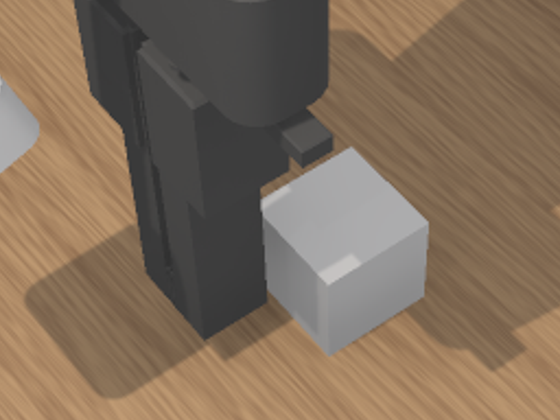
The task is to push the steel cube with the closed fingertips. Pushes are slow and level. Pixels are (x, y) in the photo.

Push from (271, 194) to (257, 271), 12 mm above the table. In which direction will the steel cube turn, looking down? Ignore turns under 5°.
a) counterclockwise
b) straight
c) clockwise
a
